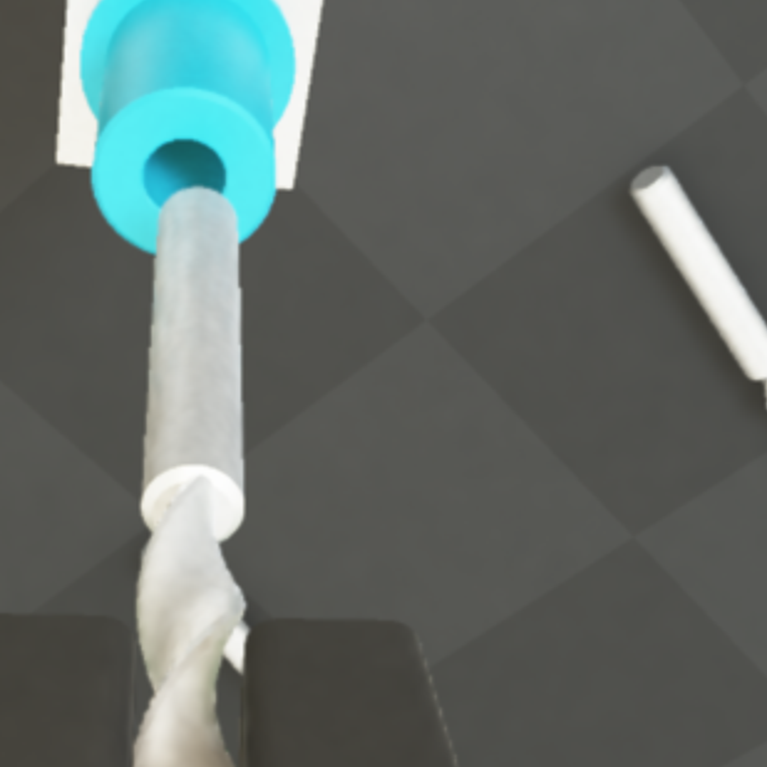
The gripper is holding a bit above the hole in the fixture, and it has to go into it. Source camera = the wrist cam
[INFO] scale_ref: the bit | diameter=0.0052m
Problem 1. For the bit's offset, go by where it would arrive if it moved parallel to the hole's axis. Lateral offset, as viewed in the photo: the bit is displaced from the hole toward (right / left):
Right
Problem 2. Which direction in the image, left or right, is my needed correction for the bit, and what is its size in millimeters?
Left, 1.0 mm
